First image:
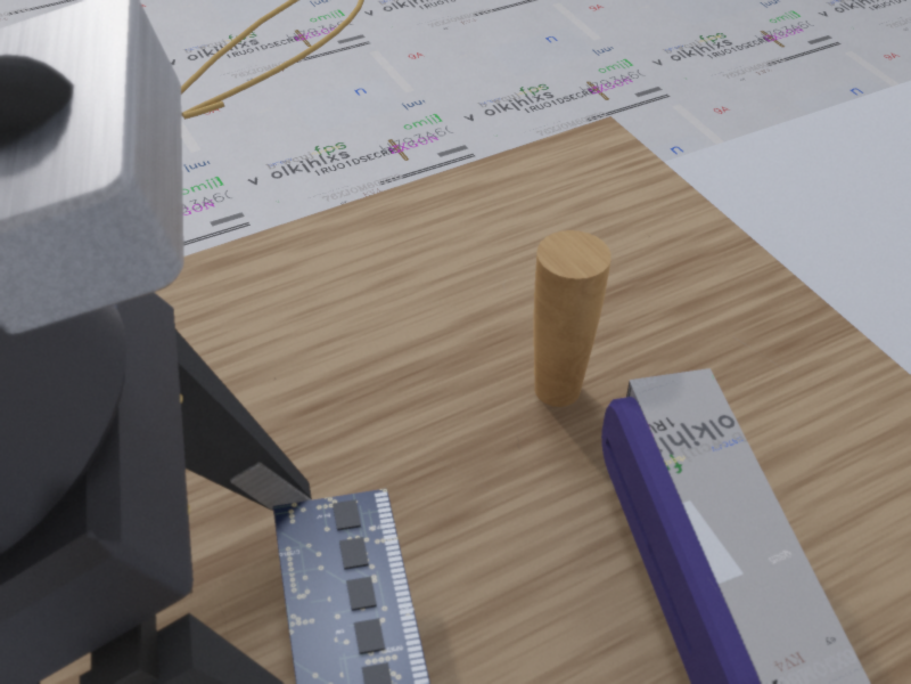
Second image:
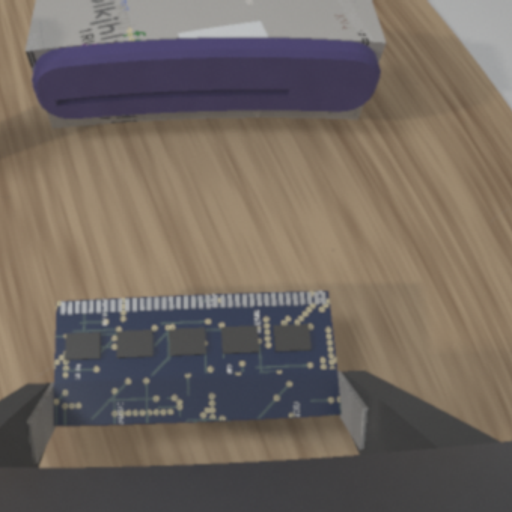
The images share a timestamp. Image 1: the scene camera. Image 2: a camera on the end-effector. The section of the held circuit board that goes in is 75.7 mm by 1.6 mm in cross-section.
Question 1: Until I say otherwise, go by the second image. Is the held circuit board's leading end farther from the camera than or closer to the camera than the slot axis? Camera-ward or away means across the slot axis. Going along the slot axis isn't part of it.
Farther

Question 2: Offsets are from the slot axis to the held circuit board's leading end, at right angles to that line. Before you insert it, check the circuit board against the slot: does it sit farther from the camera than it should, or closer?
Farther
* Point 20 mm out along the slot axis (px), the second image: (172, 141)

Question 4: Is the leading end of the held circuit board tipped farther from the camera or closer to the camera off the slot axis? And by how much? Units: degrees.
0 deg
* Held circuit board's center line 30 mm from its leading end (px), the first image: (304, 611)
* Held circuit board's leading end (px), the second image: (192, 295)
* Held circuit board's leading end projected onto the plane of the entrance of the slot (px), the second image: (185, 96)
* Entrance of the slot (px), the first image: (645, 537)
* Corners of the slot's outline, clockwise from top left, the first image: (607, 436), (691, 648), (690, 654), (605, 443)
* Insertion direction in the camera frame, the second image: [-0.04, -0.96, 0.27]
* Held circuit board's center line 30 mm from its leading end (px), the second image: (196, 403)
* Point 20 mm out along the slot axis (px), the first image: (580, 548)

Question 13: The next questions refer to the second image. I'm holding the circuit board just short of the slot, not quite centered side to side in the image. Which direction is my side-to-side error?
Rightward.

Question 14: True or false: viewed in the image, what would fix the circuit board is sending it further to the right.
False
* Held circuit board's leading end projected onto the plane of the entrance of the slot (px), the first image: (649, 552)
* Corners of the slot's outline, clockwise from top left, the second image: (55, 100), (288, 89), (287, 96), (57, 106)
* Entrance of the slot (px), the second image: (171, 94)
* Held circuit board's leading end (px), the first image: (410, 593)
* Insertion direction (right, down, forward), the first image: [0.98, -0.13, 0.16]

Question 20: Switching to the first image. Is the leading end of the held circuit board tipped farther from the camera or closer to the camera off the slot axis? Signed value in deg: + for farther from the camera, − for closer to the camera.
0
